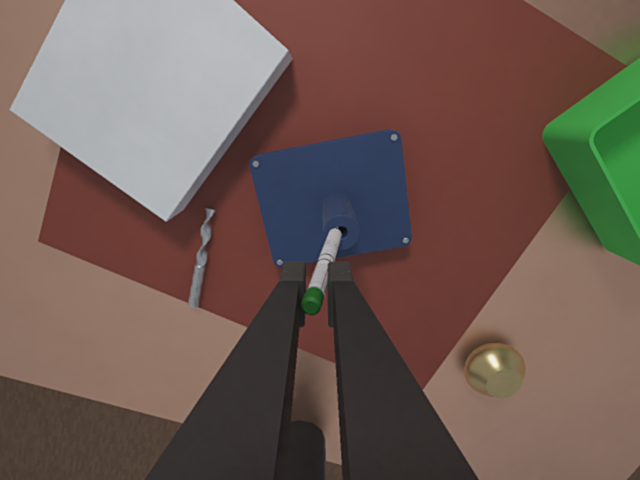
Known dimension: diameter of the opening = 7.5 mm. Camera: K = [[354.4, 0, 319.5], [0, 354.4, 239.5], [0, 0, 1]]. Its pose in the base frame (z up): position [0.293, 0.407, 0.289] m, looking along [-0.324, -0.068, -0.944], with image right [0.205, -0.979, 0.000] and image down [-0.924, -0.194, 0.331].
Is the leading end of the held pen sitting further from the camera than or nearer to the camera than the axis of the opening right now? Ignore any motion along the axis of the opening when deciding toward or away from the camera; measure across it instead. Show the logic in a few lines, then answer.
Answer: Leading end at x=337, y=227, opening at x=341, y=232
Gap along the axis ≈ 2.1 mm
Pushed straight in, it lands at x=337, y=226
Its miss has a component of 6.8 px nearer to the camera
Scale that way ≈ 1.57 px/mm
Offset = 6.8 / 1.57 = 4.3 mm
=> Nearer
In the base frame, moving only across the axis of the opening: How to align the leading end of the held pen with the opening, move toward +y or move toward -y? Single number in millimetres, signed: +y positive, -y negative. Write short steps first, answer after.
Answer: Move to the right ≈ 2.0 mm, along [0.38, -0.93, 0.00]
Move further from the camera ≈ 4.3 mm, along [-0.93, -0.38, 0.00]
y: 2.0 × -0.93 + 4.3 × -0.38 = -3.5 mm
=> -3.5
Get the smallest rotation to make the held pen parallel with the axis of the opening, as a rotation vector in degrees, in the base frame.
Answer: [8, 1, 0]
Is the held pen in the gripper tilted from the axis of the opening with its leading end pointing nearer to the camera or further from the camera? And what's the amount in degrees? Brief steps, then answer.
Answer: Leading end at x=337, y=227
50 mm back along its center line: x=327, y=257
If it were straight, that would be at x=342, y=259
The difference has a component of 4.0 px nearer to the camera
At about 1.99 px/mm, that's 4.0 / 1.99 = 2.0 mm
Its tail end leans asin(2.0 / 50) = 2° that way, so its leading end points further from the camera
=> 2° further
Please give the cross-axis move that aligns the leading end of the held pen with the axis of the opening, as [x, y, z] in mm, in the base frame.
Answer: [-3.3, -3.5, 0.0]
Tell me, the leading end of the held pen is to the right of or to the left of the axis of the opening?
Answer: Left
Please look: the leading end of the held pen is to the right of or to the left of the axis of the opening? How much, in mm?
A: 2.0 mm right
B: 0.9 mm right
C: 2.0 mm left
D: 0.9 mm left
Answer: C
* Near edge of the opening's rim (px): x=340, y=227
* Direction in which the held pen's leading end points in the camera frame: [0.14, -0.31, 0.94]
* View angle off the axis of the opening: 18°
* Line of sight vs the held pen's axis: 17°
